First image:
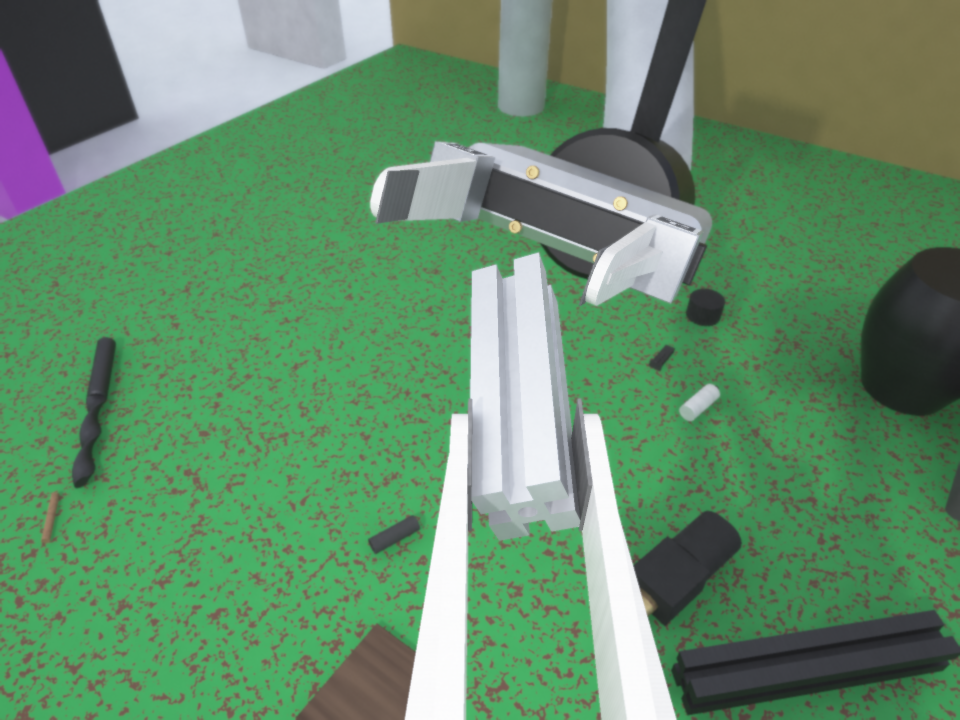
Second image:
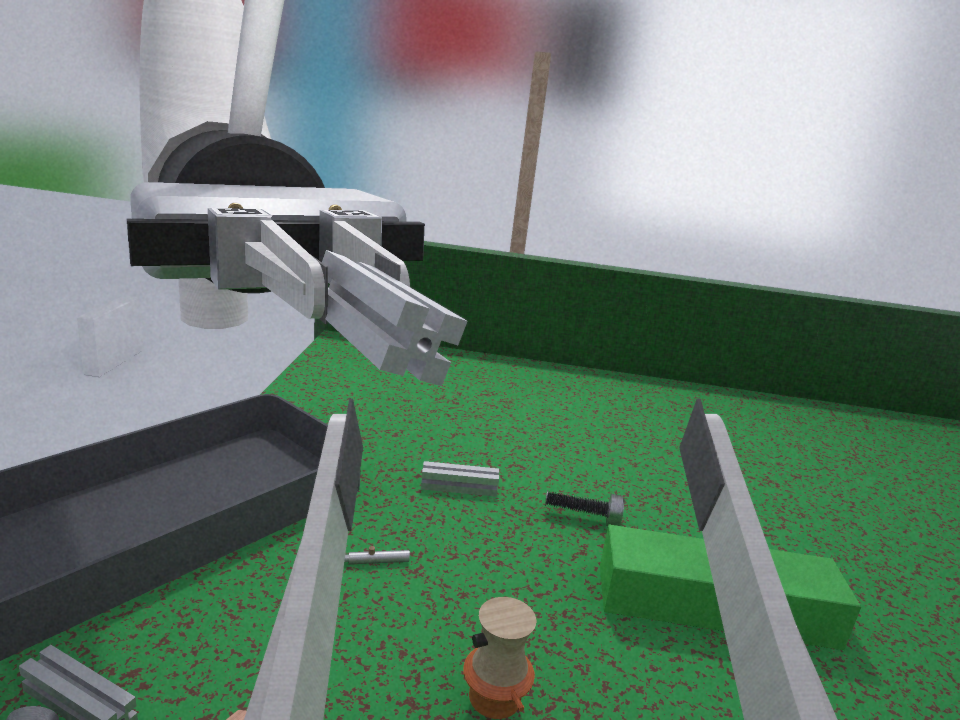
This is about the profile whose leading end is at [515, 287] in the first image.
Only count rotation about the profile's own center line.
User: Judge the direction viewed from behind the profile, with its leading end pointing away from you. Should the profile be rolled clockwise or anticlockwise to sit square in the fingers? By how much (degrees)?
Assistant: 20° clockwise

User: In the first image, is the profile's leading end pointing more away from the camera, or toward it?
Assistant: Away
